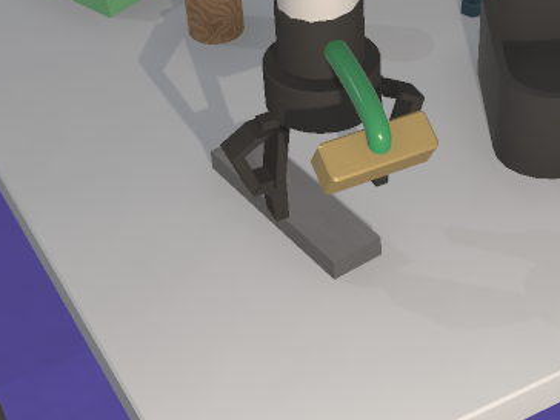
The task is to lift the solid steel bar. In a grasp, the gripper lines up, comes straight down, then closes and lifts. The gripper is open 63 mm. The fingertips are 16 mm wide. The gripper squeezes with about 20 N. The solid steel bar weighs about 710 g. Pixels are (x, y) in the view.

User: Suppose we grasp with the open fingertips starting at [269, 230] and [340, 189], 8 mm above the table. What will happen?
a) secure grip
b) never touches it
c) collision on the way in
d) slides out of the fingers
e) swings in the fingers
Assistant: a
